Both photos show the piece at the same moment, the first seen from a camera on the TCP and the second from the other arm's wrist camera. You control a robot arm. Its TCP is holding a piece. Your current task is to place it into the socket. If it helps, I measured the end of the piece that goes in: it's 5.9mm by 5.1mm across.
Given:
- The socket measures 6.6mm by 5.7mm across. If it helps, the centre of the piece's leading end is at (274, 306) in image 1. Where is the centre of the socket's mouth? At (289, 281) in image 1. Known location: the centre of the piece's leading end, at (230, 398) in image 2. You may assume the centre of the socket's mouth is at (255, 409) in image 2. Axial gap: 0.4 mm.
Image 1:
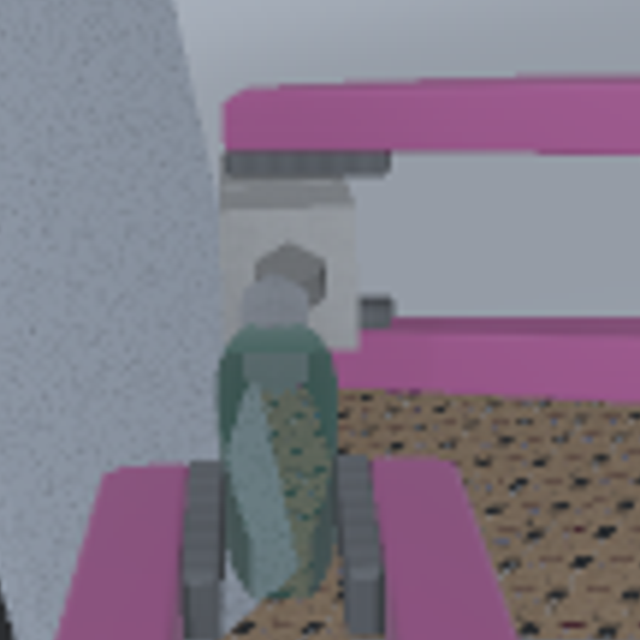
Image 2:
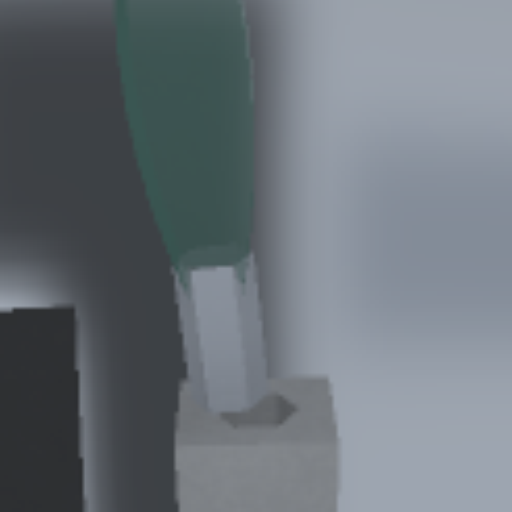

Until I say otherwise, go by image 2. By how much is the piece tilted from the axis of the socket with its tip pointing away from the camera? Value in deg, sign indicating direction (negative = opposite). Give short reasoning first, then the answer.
If it were straight, the piece would be seen about 63° from end-on
It's seen about 65° from end-on
Its rear end leans 65 - 63 = 2° away from the camera, so its tip points towards the camera
=> -2

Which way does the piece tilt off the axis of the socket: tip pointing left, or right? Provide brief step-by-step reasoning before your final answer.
Tip at (230, 398)
20 mm back along its center line: (198, 142)
If it were straight, that would be at (221, 142)
The difference has a component of 23.3 px left
At about 14.47 px/mm, that's 23.3 / 14.47 = 1.6 mm
Its rear end leans asin(1.6 / 20) = 5° that way, so its tip points right
=> Right

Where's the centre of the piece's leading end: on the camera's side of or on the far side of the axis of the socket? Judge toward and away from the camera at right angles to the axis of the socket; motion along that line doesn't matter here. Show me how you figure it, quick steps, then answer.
Image 2: tip at (230, 398), socket at (255, 409)
Image 1: tip at (274, 306), socket at (289, 281)
Let g be the gap along the axis, d the offset away from image 2's camera, and s the offset to the right in image 2
s ≈ -1.9 mm
In image 2 it looks 0.9 mm out along the axis: 0.89 g + 0.46 d + 0.01 s = 0.9
In image 1 it looks -1.5 mm across the axis (right is positive): -0.99 d + 0.12 s = -1.5
Solving: g = 0.4 mm, d = 1.3 mm
=> Far side
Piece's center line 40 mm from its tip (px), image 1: (281, 546)
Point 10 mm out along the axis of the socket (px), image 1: (294, 315)
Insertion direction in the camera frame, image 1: [-0.04, -0.36, 0.93]
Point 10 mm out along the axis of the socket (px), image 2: (252, 286)
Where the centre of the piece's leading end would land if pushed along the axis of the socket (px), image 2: (230, 402)
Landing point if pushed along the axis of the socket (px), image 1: (274, 304)

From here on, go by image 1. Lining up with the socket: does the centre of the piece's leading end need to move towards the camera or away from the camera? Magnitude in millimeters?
Towards, 1.8 mm

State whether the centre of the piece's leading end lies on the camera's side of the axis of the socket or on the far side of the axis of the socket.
Far side
